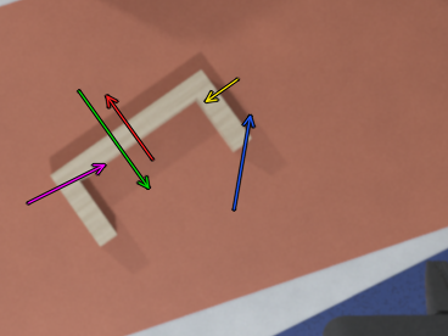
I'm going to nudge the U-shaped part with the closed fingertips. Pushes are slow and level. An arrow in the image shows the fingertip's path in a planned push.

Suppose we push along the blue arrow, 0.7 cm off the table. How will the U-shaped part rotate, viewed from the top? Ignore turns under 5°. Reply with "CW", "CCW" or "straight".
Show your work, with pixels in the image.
The push goes from [234, 209] to [250, 116].
In the image, it goes mostly up.
The center of mass is at [142, 146].
The push's line passes right of the center of mass.
Pushing up, right of the center of mass, turns it counterclockwise.
Answer: CCW
